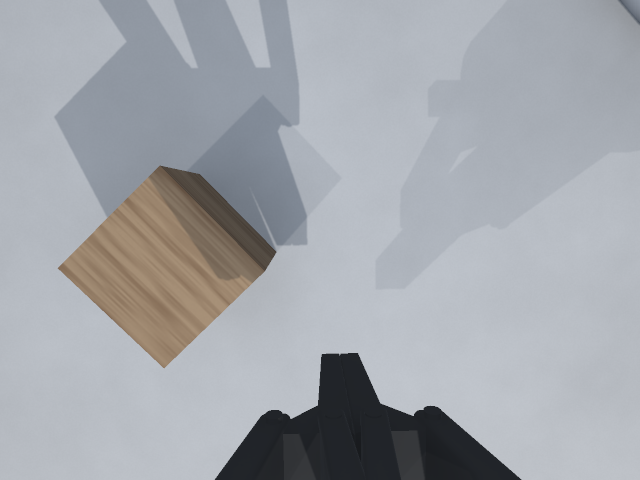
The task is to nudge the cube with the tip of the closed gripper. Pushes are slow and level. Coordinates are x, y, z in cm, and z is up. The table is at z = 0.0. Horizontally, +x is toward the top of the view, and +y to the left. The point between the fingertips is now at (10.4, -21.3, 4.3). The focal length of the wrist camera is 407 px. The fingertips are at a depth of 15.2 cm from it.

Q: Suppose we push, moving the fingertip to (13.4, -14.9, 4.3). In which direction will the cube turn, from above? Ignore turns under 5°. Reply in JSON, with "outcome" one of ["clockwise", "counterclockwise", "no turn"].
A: {"outcome": "clockwise"}

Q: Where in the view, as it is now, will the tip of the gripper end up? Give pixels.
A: (165, 294)

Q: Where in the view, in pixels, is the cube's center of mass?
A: (184, 258)

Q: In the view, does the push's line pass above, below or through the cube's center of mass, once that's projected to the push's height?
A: Below it

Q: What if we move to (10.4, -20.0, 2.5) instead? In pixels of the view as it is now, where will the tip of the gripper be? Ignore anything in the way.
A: (307, 352)

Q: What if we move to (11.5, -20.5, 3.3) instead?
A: (318, 334)

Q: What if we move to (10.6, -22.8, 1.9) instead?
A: (372, 344)

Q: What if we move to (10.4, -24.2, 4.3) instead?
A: (419, 370)

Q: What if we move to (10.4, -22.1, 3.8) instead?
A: (359, 365)
